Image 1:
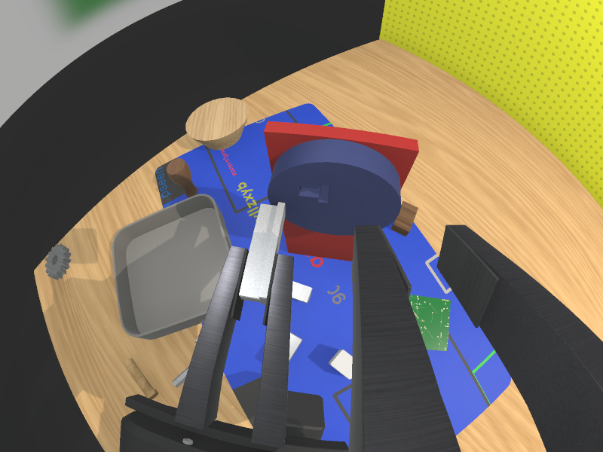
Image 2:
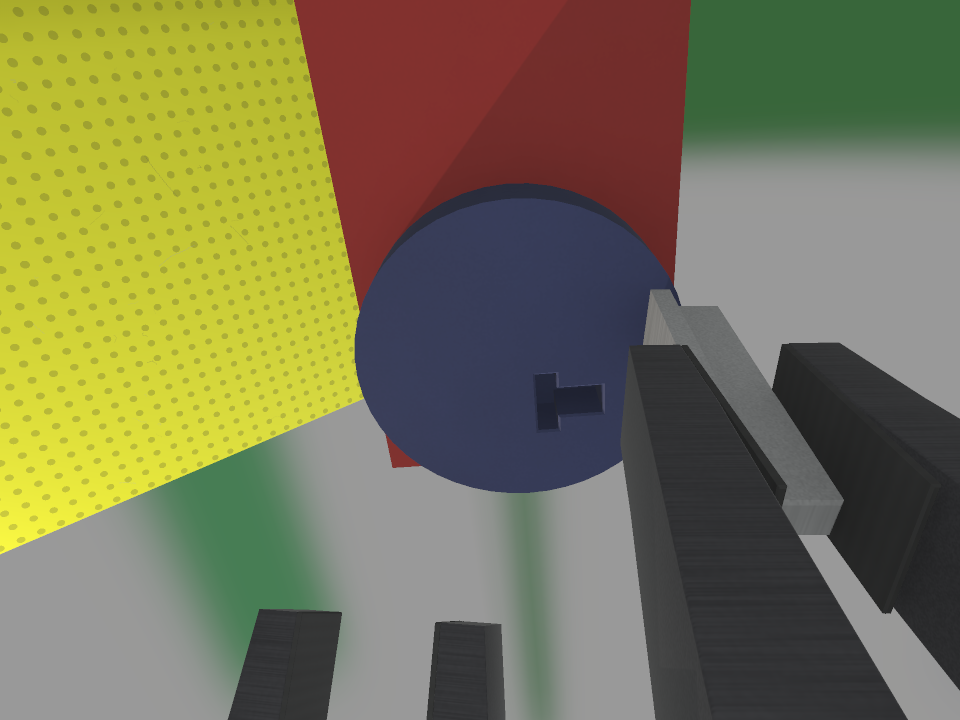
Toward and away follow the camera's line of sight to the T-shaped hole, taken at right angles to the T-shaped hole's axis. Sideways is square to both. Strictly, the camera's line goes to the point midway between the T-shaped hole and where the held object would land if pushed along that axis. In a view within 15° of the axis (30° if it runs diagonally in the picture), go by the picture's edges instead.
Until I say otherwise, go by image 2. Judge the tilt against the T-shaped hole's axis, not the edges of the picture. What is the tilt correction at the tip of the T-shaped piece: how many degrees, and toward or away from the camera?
3° away from the camera
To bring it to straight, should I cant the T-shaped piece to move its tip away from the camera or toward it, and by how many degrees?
Tip away from the camera, 3°
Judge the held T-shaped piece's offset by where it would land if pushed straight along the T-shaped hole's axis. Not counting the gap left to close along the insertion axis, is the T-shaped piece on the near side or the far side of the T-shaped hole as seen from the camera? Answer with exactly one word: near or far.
near
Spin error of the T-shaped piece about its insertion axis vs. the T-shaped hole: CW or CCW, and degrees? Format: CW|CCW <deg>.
CW 4
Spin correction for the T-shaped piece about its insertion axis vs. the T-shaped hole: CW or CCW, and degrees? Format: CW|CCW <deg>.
CCW 4
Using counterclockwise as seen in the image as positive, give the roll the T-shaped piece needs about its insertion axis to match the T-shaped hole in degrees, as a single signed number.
4
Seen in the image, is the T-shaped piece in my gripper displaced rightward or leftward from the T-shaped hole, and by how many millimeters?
Rightward, 30.7 mm
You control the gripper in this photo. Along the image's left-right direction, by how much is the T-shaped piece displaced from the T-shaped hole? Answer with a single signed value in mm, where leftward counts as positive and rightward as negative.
-30.7 mm
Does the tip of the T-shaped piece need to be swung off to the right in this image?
No.
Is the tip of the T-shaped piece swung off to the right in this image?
Yes.
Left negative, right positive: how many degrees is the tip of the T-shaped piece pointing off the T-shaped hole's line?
3°
